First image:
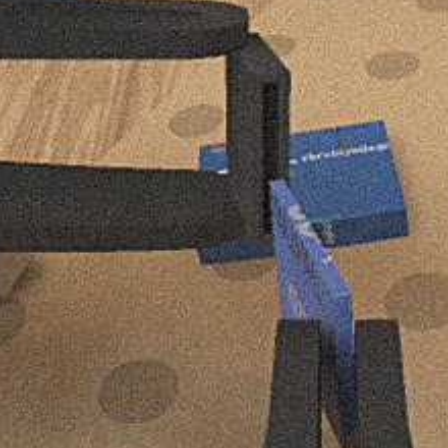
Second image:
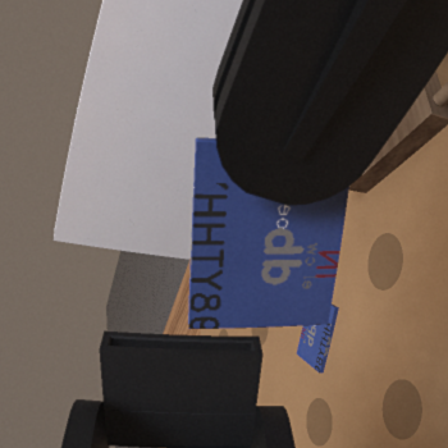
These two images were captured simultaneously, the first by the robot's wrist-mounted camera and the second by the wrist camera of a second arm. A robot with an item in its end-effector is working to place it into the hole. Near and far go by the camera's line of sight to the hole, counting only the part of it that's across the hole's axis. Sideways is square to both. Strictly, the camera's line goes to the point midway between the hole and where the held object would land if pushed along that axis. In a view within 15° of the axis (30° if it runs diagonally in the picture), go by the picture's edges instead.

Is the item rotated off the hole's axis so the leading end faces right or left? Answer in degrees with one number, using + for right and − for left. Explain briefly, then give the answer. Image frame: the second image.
Leading end at (259, 324)
20 mm back along its center line: (270, 216)
If it were straight, that would be at (270, 216)
The difference has a component of 0.0 px left
At about 6.43 px/mm, that's 0.0 / 6.43 = 0.0 mm
Its tail end leans asin(0.0 / 20) = 0° that way
=> 0
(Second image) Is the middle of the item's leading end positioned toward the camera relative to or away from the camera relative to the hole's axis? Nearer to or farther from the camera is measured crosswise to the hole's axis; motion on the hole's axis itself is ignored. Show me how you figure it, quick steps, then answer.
The second image: leading end at (259, 324), hole at (181, 344)
The first image: leading end at (281, 252), hole at (271, 162)
Let g be the gap along the axis, d the offset away from the second image's camera, and s the offset to the right in the second image
s ≈ 13.0 mm
In the second image it looks 3.5 mm out along the axis: 0.81 g + 0.58 d - 0.05 s = 3.5
In the first image it looks -5.5 mm across the axis (right is positive): 0.85 d - 0.53 s = -5.5
Solving: g = 4.0 mm, d = 1.6 mm
=> away
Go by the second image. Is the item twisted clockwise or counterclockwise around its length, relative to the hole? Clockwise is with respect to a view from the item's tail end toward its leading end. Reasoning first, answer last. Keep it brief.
Across its leading end, its midline runs from (188, 326) to (326, 321)
Matched to the hole, that would run from (188, 323) to (327, 324)
So it's rolled about 4° counterclockwise
=> counterclockwise
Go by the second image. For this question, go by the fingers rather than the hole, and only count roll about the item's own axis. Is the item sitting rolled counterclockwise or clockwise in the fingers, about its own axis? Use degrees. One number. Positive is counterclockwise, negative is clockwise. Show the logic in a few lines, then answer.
Across its leading end, its midline runs from (188, 326) to (326, 321)
Square in the fingers, that would run from (188, 324) to (326, 323)
So it's rolled about 3° counterclockwise
=> 3
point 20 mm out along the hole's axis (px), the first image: (306, 222)
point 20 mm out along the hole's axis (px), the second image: (184, 238)
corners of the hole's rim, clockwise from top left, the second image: (111, 336), (251, 341), (252, 349), (109, 344)
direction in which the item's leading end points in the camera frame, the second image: [-0.05, 0.96, 0.27]
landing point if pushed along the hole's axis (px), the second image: (257, 343)
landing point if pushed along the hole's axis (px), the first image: (275, 240)
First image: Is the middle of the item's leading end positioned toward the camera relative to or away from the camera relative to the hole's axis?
away
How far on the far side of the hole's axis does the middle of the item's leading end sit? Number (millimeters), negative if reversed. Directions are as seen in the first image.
12.1
